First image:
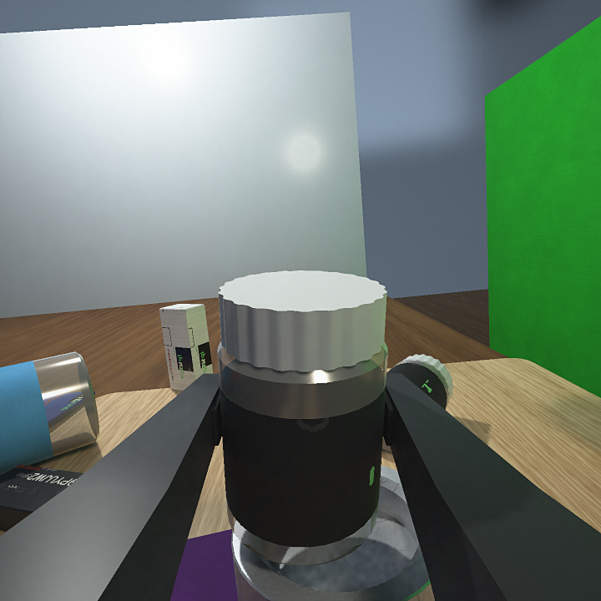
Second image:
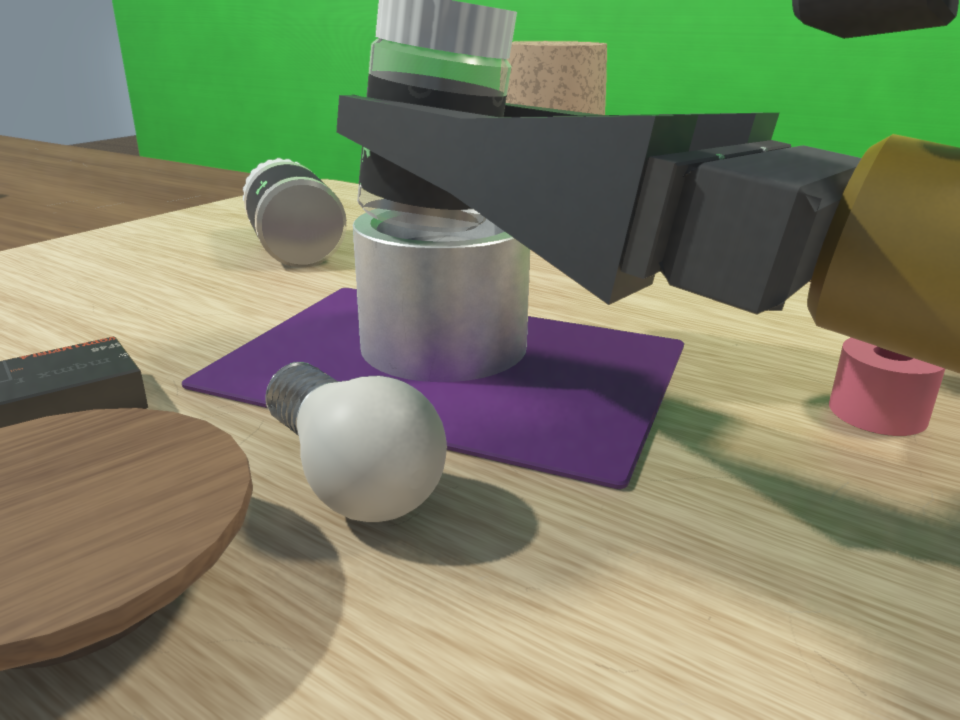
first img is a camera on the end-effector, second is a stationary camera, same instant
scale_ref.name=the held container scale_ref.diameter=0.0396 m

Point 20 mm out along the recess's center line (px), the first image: [332, 447]
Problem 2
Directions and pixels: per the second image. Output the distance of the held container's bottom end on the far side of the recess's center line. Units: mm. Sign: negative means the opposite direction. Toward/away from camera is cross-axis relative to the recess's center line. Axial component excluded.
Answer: -7
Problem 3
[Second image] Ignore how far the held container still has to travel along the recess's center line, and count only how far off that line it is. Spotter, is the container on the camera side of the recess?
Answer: Yes
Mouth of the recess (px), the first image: [337, 517]
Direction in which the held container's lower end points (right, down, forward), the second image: [-0.15, 0.90, 0.42]
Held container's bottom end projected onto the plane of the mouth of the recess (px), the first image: [303, 517]
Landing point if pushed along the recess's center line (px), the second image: [421, 226]
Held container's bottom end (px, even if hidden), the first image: [302, 504]
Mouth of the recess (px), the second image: [442, 221]
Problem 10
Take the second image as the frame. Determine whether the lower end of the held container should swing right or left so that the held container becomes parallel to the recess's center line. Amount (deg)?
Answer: Right, 9°
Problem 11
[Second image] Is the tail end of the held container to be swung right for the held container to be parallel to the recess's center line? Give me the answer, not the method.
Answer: No
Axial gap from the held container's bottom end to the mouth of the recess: 4 mm
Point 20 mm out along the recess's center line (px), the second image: [441, 156]
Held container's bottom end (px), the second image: [421, 214]
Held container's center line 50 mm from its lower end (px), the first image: [302, 328]
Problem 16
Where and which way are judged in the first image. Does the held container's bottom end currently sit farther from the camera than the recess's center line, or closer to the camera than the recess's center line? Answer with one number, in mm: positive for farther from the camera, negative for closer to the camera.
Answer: +1
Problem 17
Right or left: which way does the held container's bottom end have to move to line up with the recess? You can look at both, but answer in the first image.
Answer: Right
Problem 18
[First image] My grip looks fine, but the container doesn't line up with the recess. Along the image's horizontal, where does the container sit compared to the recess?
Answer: To the left of it.
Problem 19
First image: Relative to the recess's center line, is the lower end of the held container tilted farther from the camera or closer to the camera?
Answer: Farther
